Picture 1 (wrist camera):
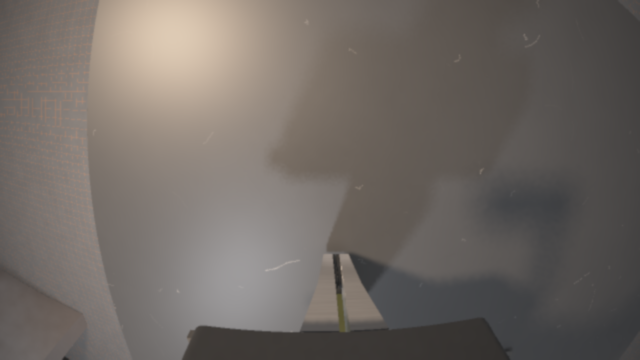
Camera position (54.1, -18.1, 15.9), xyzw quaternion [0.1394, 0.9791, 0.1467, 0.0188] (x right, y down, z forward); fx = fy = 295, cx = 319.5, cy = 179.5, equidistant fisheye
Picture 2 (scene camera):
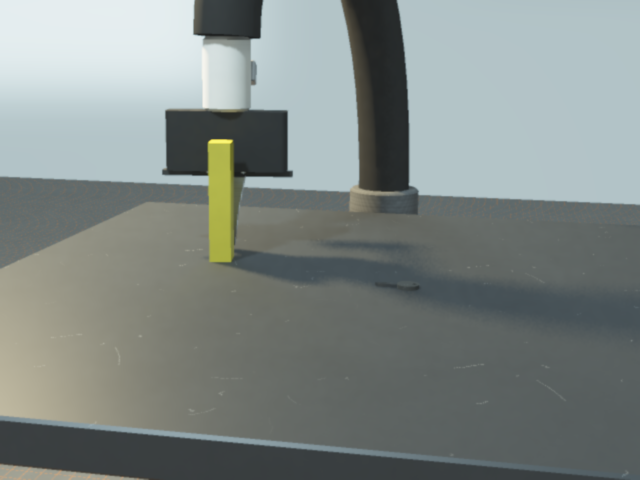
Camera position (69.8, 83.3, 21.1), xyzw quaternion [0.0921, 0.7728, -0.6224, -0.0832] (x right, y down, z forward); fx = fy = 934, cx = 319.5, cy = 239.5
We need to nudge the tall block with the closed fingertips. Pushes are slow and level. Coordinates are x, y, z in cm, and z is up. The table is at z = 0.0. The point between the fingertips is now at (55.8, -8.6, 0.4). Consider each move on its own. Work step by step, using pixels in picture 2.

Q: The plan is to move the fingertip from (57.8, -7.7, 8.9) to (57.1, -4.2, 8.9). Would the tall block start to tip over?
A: Center of mass: (221, 201)
Path: (209, 163) to (221, 168)
The push is 8.9 cm up, and the edge of the base is 1.4 cm past the center of mass.
Tipping takes table friction over about 0.2, and most tables have more.
Answer: Yes.

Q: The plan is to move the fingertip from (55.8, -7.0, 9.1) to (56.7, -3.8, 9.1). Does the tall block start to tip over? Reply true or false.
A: Center of mass: (221, 201)
Path: (230, 161) to (225, 165)
The push is 9.1 cm up, and the edge of the base is 1.3 cm past the center of mass.
Tipping takes table friction over about 0.1, and most tables have more.
Answer: true
